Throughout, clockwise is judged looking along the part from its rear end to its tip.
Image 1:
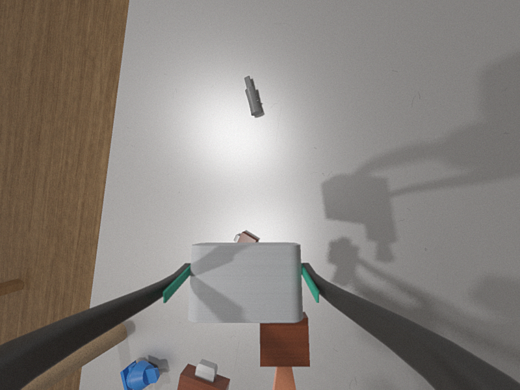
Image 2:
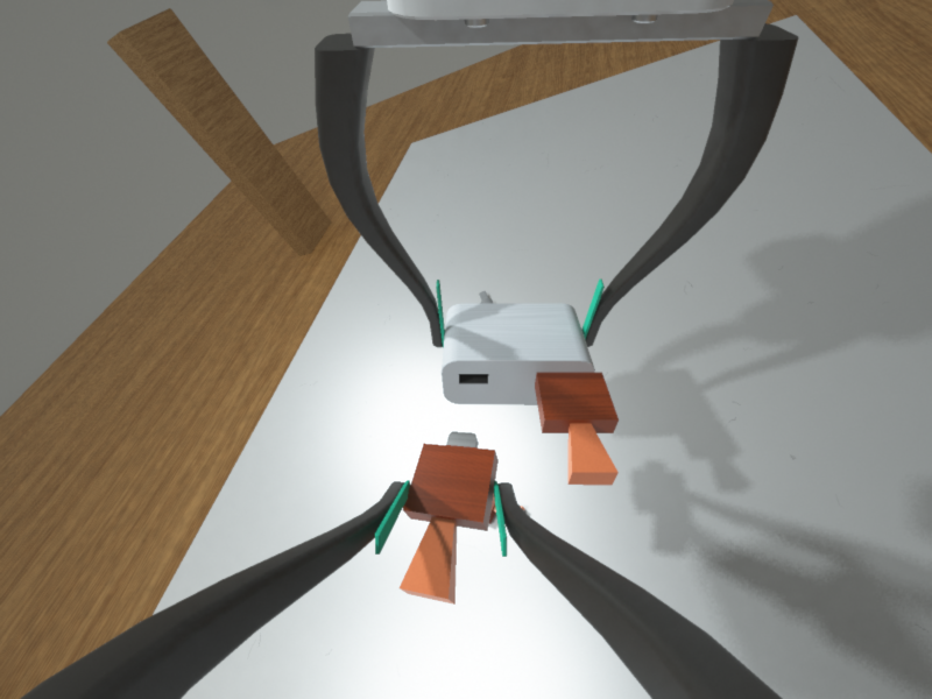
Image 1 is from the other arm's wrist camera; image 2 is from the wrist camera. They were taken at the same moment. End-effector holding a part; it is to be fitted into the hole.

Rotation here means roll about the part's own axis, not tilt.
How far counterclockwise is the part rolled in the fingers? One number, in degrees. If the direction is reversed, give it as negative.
11

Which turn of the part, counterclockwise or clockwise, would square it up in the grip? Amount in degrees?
Clockwise, 11°
